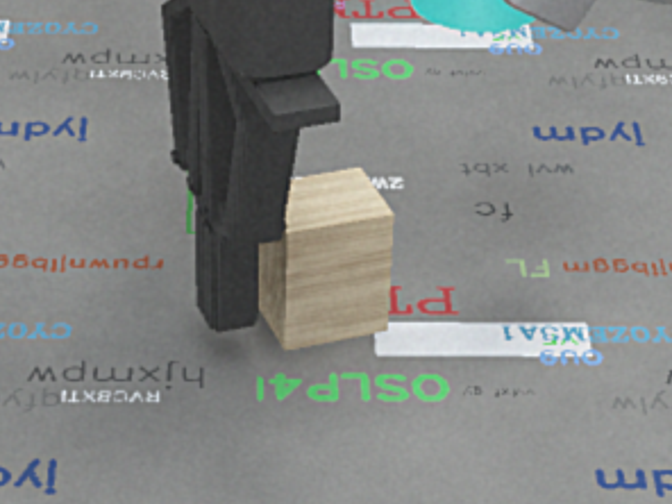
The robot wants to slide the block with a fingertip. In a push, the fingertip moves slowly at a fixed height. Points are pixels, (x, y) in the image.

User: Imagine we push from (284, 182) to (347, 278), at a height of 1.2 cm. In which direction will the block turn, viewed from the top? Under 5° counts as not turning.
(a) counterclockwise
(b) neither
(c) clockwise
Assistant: c
